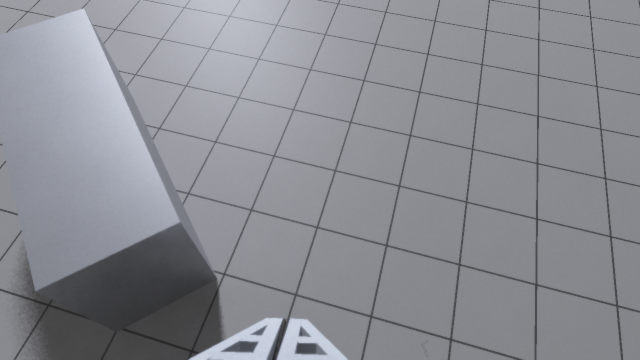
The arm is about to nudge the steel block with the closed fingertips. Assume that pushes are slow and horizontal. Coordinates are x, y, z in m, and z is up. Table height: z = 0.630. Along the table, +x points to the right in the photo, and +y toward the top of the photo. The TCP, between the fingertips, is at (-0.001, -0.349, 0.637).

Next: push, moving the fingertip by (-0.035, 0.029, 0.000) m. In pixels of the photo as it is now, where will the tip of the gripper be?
(180, 241)

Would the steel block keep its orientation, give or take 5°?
Yes.
